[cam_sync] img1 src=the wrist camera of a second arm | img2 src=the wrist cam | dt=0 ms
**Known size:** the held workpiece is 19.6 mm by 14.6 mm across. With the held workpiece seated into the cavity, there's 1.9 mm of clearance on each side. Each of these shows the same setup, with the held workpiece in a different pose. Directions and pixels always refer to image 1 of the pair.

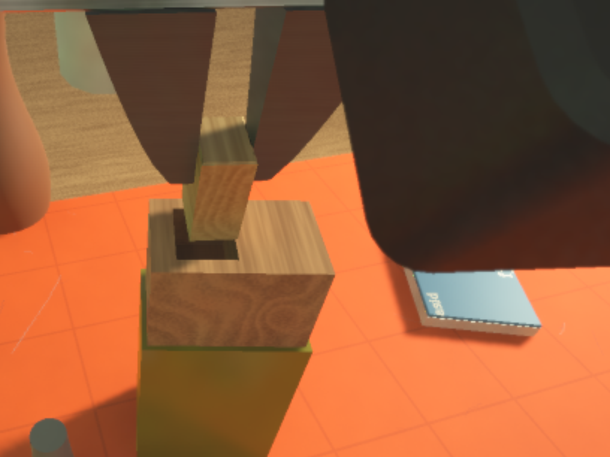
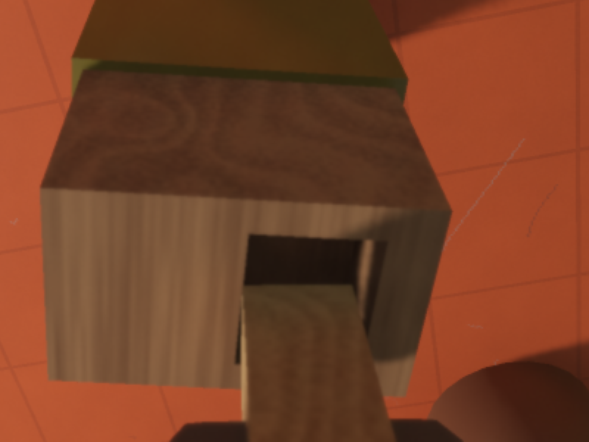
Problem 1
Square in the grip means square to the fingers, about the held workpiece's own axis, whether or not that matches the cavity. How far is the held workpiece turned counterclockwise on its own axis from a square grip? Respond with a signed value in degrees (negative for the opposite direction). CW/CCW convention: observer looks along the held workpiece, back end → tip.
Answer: 0
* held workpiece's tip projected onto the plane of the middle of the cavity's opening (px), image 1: [207, 222]
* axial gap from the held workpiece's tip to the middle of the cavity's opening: 2 mm

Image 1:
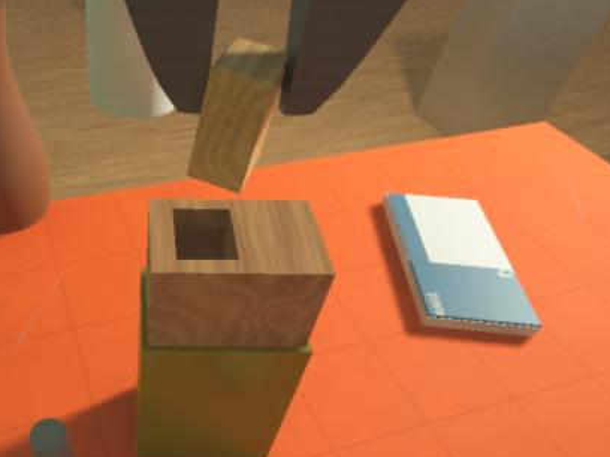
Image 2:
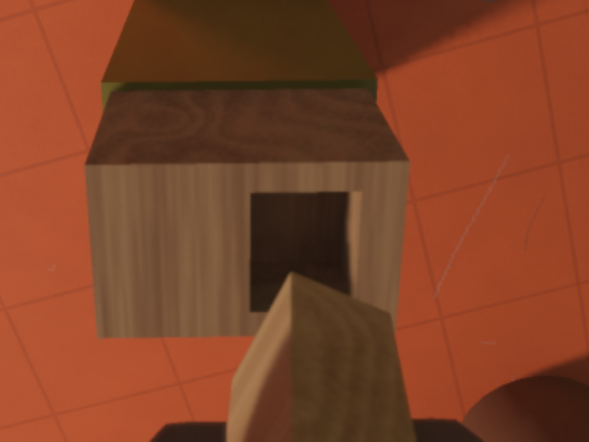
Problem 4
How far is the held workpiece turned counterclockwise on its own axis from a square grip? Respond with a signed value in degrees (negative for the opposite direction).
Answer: -24
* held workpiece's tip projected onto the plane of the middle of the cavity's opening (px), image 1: [212, 236]
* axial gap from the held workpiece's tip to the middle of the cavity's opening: 25 mm
